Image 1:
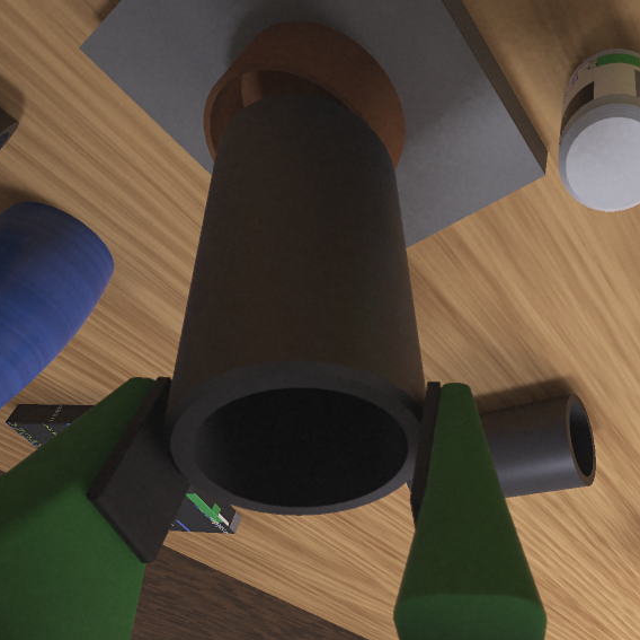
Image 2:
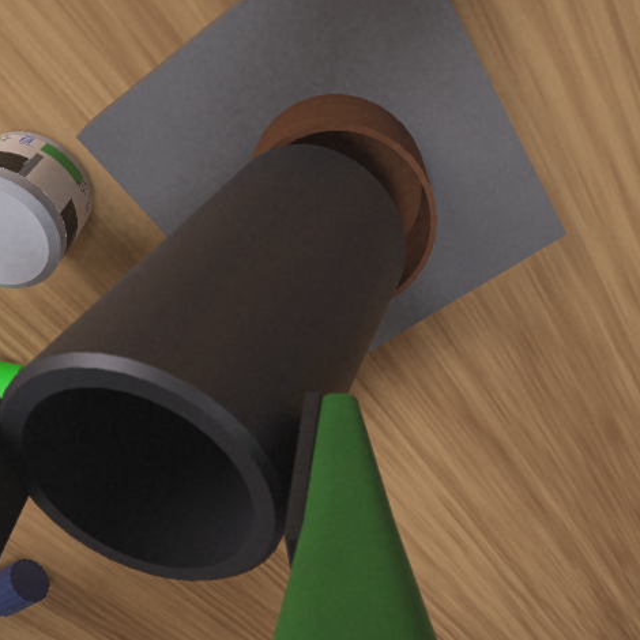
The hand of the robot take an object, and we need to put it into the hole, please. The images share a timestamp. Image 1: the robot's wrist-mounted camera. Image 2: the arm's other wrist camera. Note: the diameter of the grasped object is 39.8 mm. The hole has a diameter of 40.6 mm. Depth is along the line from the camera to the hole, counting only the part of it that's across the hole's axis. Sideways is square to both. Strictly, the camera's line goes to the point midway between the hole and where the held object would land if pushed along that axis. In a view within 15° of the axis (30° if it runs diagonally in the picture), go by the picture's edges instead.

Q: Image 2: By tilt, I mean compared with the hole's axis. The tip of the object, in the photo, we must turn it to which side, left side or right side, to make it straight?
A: left
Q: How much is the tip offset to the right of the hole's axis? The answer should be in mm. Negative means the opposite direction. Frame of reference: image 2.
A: -5.6
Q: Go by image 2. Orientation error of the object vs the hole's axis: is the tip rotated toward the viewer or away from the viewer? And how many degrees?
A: toward, 1°
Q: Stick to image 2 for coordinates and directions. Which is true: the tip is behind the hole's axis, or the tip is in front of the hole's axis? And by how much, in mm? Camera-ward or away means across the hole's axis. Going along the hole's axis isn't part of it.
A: 0.0 mm
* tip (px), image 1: [310, 183]
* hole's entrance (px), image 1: [297, 160]
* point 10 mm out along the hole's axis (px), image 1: [284, 183]
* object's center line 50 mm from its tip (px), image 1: [308, 331]
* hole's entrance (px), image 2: [340, 226]
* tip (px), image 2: [314, 241]
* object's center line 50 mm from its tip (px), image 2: [222, 369]
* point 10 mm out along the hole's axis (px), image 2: [341, 245]
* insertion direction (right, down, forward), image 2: [-0.09, -0.65, 0.76]
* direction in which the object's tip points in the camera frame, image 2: [0.20, -0.64, 0.75]
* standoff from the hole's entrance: 8.6 mm
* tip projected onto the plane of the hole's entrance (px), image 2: [315, 225]
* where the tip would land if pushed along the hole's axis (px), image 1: [320, 163]
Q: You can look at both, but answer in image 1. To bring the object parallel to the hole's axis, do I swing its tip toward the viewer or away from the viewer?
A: toward
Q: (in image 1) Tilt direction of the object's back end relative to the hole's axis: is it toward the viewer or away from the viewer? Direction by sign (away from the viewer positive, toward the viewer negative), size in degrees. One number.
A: -10
